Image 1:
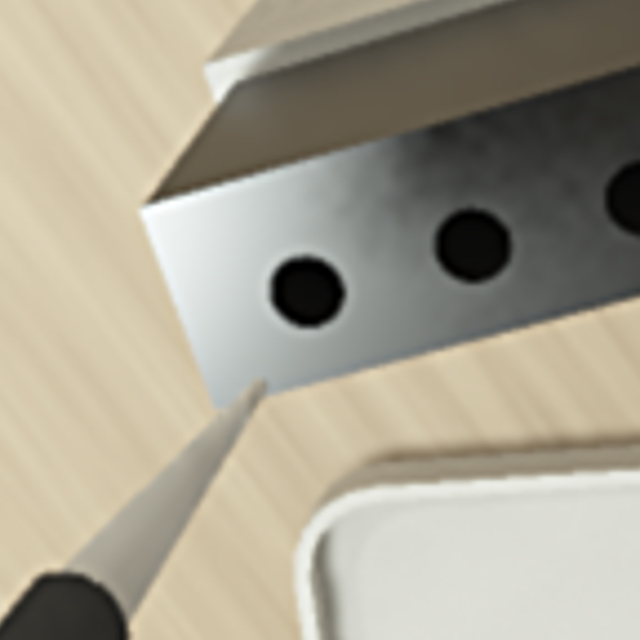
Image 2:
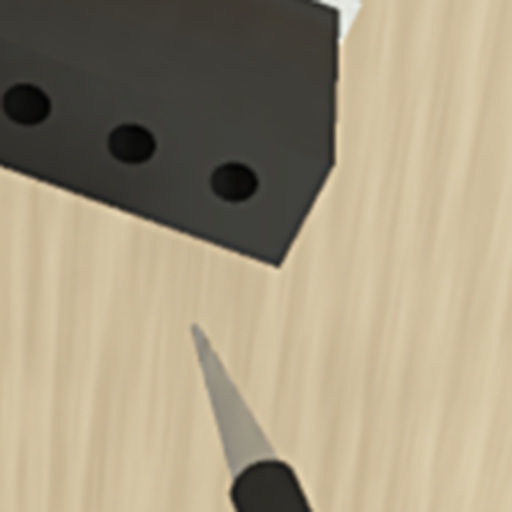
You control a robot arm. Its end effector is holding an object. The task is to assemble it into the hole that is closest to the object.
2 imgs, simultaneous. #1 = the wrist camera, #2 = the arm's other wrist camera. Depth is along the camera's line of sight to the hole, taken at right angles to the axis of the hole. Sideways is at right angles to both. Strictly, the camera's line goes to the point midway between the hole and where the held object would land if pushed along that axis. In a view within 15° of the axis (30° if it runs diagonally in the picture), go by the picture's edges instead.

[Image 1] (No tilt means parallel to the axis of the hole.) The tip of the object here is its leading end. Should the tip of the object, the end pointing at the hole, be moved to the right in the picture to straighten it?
No
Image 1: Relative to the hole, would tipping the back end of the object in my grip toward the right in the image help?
Yes
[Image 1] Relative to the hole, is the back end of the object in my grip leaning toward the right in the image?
No
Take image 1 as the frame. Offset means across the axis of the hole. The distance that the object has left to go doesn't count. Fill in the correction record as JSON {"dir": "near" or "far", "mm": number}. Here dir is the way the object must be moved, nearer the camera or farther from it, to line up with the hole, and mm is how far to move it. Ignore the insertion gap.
{"dir": "far", "mm": 3}
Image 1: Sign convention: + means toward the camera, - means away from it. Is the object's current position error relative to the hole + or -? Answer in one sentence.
The error is +.
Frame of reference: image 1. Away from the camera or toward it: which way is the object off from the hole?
toward
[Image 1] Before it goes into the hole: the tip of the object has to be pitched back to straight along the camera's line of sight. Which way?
Away from the lens
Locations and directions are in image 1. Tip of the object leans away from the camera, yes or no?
No
